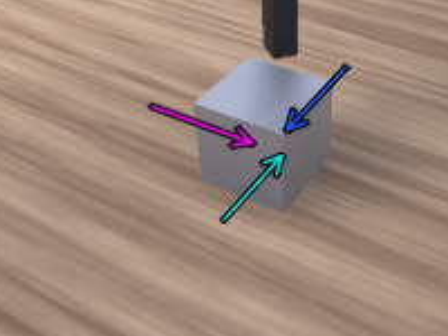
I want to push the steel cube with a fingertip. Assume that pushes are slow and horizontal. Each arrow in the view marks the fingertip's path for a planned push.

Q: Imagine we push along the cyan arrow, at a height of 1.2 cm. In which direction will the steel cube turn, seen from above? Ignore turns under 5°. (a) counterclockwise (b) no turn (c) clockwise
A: a
